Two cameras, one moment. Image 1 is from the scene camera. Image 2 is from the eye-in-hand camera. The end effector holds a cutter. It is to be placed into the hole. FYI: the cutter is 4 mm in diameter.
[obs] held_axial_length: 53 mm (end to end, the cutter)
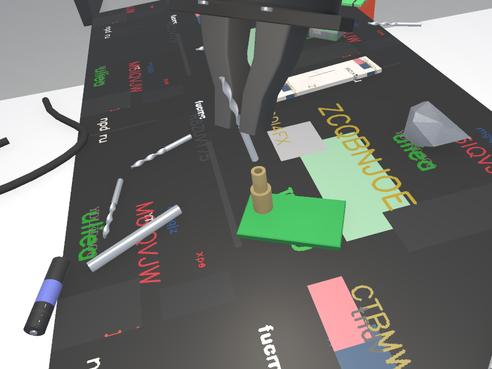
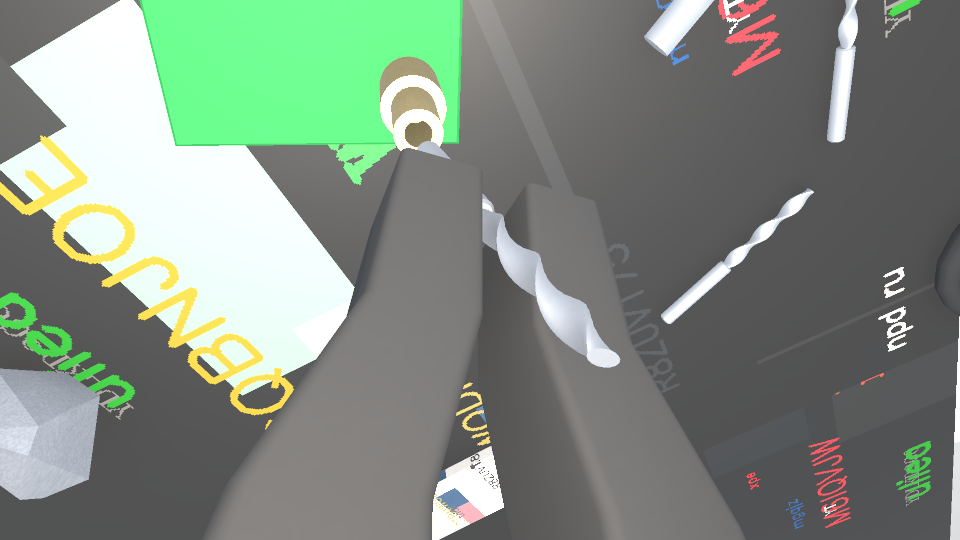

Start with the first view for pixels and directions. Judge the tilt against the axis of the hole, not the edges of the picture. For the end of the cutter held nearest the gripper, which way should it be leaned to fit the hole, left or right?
right

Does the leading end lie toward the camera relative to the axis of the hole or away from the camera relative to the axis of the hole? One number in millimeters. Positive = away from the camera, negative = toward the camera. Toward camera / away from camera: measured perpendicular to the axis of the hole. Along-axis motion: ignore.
+0.6

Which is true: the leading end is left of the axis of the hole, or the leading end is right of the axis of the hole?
Left

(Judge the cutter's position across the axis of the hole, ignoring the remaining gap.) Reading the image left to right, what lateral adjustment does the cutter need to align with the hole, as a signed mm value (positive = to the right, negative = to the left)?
+0.7 mm

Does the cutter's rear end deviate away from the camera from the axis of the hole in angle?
Yes

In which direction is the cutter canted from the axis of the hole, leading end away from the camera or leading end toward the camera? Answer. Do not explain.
Toward

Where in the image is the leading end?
(255, 159)

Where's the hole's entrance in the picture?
(258, 170)

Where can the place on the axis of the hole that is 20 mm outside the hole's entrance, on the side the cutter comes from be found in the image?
(254, 143)

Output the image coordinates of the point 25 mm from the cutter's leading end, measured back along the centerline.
(240, 124)

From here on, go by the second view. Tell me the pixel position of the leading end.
(427, 152)

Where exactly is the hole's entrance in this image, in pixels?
(418, 134)

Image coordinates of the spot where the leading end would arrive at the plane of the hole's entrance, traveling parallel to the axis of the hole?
(423, 135)

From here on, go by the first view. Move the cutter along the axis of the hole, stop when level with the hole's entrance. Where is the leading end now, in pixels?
(256, 170)
